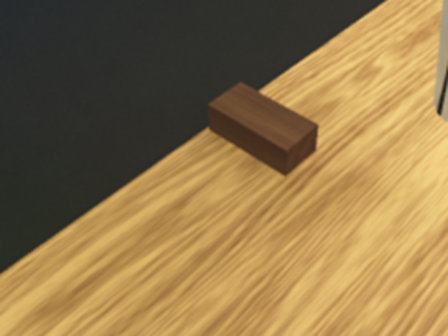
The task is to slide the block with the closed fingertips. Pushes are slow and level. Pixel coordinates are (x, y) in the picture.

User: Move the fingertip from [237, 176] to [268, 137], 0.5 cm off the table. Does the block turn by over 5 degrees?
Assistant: Yes.
